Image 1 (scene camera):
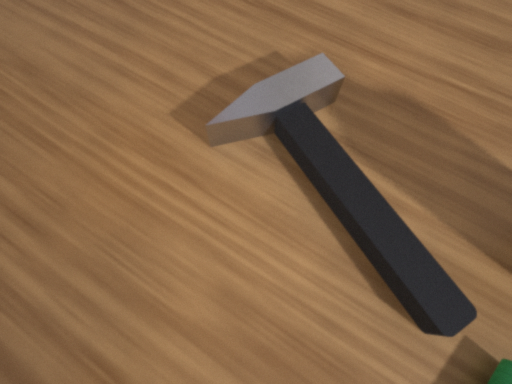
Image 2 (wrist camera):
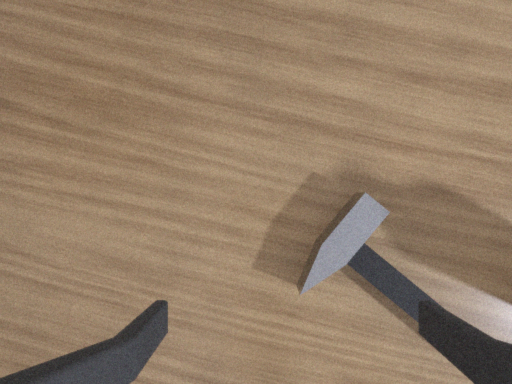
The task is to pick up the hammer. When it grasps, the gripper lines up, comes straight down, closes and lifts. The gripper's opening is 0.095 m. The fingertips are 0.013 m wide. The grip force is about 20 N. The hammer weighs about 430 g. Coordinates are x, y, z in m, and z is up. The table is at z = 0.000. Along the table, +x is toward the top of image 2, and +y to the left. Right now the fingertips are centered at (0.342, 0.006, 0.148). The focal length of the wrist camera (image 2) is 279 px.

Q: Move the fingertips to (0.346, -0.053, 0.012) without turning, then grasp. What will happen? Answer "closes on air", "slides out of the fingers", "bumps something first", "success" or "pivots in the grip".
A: success
